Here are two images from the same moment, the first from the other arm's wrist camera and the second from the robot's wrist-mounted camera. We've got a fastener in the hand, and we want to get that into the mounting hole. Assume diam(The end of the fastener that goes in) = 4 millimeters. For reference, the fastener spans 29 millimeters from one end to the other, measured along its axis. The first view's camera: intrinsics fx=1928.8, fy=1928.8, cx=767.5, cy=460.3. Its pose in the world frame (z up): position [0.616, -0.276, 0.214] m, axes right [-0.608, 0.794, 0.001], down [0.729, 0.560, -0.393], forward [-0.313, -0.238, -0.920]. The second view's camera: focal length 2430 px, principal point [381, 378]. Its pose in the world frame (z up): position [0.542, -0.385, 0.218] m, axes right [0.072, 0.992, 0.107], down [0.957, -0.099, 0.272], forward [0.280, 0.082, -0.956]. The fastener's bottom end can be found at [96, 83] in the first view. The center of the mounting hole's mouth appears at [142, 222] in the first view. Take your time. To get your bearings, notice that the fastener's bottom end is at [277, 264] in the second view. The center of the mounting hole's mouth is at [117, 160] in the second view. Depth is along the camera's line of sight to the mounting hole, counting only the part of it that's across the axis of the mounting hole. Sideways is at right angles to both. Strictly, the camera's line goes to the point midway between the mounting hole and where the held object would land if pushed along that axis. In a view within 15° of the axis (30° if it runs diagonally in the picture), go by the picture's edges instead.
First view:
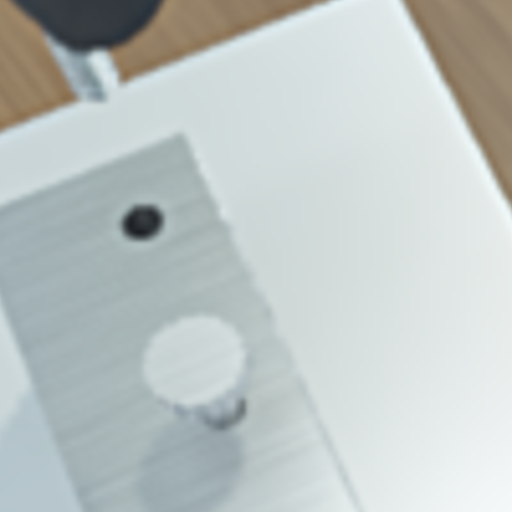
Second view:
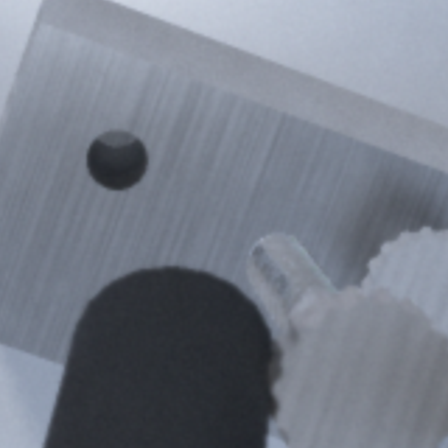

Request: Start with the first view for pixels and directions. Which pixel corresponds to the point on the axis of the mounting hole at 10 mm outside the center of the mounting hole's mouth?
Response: [112, 170]
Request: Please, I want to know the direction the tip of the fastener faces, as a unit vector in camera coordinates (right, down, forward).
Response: [-0.07, 0.33, 0.94]
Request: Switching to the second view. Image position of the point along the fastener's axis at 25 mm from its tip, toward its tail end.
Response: [355, 375]
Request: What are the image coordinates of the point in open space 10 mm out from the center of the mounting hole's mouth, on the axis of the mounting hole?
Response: [117, 187]
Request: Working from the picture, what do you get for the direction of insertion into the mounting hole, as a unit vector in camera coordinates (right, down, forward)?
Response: [-0.11, -0.27, 0.96]
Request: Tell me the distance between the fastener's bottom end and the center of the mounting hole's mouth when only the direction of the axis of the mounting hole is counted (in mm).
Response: 34.4 mm
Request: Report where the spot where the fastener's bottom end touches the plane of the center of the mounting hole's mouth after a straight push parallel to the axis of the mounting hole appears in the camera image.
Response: [247, 158]
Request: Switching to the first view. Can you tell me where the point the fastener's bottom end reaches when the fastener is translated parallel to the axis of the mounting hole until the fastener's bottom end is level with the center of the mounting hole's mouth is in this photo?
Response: [204, 277]
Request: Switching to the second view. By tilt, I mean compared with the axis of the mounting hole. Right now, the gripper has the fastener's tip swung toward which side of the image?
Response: Left
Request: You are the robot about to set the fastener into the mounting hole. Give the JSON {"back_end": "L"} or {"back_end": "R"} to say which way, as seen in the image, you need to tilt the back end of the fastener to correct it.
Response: {"back_end": "L"}
